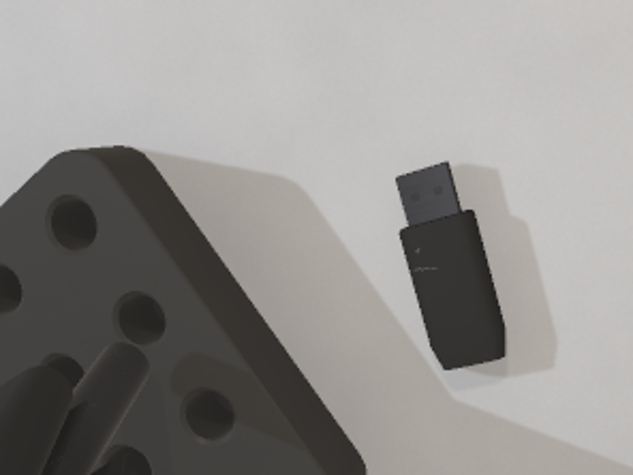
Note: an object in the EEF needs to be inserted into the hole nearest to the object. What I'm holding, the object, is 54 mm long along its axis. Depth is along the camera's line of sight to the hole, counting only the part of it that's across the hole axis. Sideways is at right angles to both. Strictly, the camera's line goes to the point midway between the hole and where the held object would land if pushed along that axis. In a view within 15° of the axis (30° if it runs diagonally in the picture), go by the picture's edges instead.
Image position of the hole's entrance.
(139, 321)
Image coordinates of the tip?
(124, 366)
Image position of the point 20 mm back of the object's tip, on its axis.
(96, 407)
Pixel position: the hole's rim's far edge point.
(120, 332)
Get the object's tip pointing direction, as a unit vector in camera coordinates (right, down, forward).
[0.20, -0.43, 0.88]
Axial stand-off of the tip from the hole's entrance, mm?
7.6 mm
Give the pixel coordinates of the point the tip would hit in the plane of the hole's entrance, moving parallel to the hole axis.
(138, 357)
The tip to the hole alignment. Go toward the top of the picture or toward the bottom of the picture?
Up
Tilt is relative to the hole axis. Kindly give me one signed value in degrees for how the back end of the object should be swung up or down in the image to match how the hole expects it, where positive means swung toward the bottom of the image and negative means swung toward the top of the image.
-14°
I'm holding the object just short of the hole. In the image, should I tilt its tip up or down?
Down
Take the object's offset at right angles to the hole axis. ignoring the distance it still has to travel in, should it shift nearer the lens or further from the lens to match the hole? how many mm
nearer the lens, 5.3 mm
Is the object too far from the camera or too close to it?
Too far from the camera, by 5.3 mm.
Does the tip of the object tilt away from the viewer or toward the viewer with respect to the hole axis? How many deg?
2° away
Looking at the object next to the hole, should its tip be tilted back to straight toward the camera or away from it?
Its tip should be tilted back toward the camera.
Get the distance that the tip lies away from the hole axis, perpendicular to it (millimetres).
9.3
